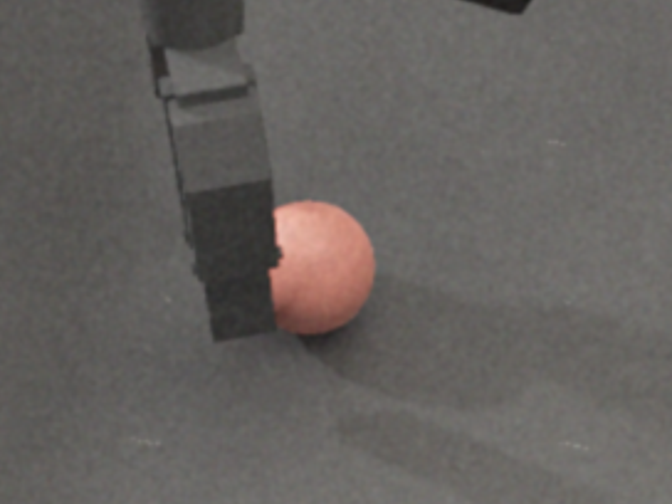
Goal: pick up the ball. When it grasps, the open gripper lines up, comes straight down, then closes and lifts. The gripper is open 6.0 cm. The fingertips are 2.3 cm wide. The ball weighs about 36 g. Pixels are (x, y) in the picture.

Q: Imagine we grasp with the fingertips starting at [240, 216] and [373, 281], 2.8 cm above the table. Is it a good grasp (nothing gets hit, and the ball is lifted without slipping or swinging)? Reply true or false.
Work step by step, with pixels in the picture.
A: Way in: clear.
The fingers overlap it by 2.0 cm from their tips.
Width at the pads: 4.7 cm
Once gripped, the pads press on it about 10° from head-on.
Weight: about 36 g
Center of mass: [308, 267], 0.4 cm horizontally from the middle of where it's gripped
The pads can hold that.
Answer: true
